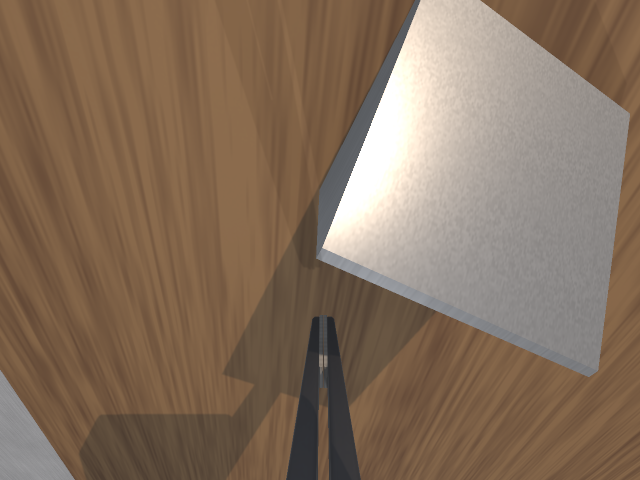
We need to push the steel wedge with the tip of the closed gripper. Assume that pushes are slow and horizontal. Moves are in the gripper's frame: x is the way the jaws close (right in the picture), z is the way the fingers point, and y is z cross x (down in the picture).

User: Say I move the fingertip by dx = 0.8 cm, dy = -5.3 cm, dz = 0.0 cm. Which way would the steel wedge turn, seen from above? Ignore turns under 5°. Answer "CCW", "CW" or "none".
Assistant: CW

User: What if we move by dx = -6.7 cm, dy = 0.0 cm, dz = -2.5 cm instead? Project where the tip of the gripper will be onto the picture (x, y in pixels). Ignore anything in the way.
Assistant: (49, 400)
